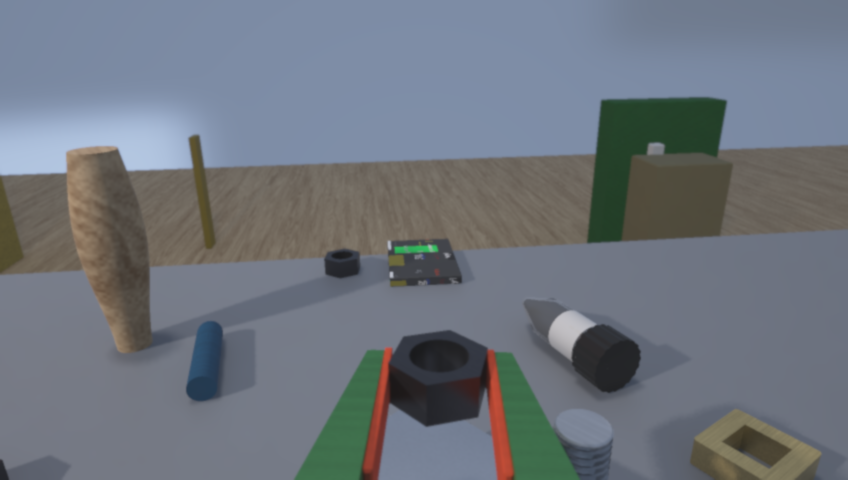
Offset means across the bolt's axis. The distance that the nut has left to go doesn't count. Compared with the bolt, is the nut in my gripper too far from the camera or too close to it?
It's too far from the camera.

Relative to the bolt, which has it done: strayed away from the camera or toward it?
away

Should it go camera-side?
Yes.

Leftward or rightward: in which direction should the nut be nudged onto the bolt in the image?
Rightward
